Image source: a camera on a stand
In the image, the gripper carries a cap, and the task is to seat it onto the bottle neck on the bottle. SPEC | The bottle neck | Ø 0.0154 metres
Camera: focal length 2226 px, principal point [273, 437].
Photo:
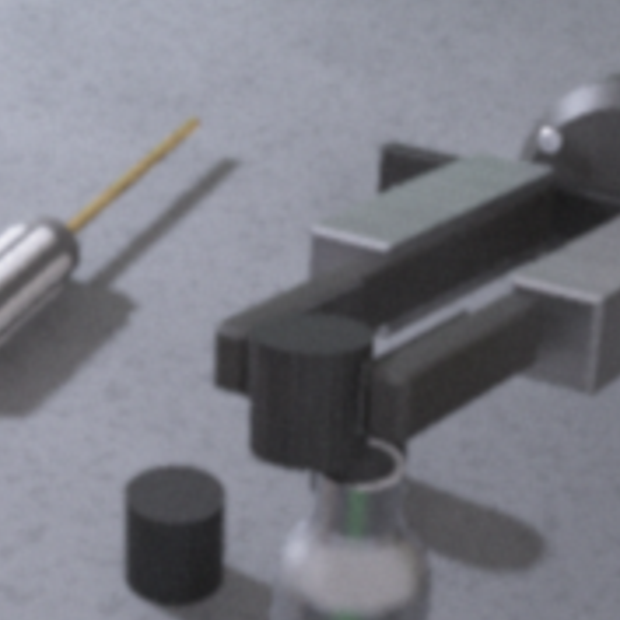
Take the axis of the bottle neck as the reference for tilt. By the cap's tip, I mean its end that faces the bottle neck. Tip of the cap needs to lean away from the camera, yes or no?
Yes
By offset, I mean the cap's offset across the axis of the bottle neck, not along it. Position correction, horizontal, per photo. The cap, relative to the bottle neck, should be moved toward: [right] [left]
Right
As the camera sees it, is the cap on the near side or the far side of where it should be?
the near side
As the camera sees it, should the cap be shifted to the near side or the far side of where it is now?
the far side
